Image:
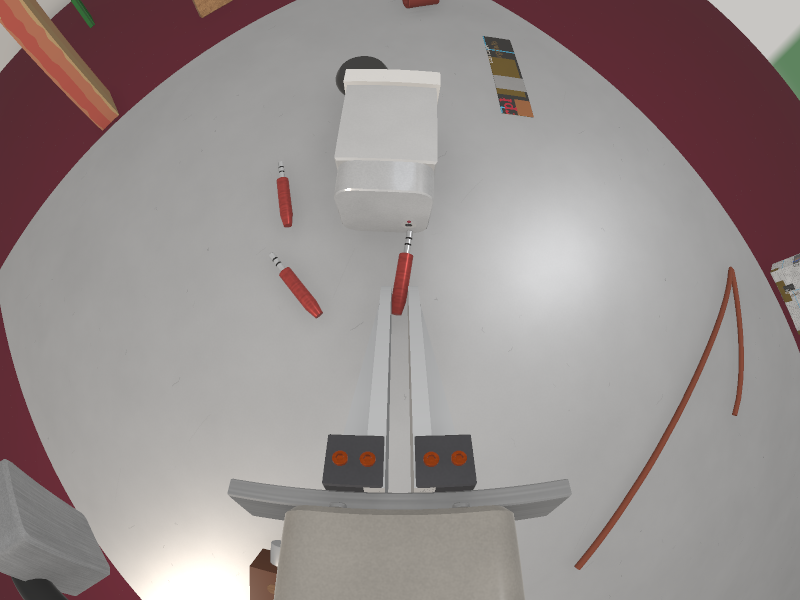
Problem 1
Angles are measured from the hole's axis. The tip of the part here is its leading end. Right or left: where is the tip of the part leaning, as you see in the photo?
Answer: right
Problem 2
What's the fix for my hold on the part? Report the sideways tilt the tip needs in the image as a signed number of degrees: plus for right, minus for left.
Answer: -7°
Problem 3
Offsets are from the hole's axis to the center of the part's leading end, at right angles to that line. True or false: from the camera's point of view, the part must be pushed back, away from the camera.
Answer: False
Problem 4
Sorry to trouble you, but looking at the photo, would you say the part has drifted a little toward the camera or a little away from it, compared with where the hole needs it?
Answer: away
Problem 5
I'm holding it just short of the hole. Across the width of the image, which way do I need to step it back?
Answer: To the left.
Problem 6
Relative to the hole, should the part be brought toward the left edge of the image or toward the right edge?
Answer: It should be brought toward the left edge.
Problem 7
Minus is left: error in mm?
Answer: 0.9 mm
